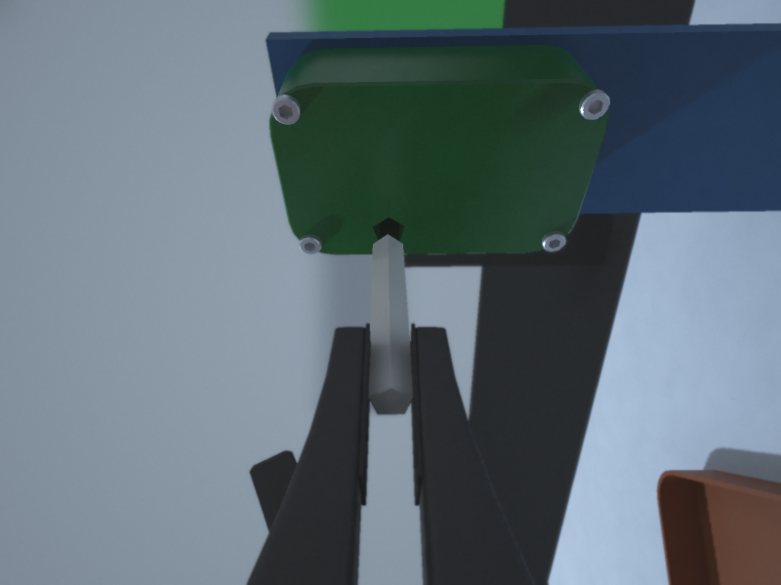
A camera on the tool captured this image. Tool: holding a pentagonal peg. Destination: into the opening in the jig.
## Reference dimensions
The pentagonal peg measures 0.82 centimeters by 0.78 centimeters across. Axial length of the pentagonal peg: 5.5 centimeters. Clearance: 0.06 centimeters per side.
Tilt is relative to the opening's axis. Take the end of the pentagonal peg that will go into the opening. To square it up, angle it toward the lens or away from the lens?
Toward the lens
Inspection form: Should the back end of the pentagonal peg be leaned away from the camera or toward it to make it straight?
The back end should be leaned 10° away from the camera.
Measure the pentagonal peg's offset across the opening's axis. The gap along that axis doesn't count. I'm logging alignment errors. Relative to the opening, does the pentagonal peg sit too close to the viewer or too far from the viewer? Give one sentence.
It sits too close to the viewer.
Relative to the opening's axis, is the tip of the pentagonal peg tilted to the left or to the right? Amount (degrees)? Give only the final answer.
1° left
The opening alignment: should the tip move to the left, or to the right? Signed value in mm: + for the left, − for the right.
0
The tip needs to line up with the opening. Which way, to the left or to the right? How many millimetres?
0 mm
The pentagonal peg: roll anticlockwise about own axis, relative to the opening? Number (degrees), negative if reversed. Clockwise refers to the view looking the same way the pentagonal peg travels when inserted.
-1
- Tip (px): x=387, y=247
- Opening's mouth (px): x=389, y=231
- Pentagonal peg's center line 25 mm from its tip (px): x=389, y=302
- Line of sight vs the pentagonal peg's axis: 30°
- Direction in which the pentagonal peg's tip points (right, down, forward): [-0.01, -0.58, 0.81]
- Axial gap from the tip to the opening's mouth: 9 mm
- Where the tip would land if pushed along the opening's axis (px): x=388, y=228
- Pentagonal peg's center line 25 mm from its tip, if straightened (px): x=387, y=315
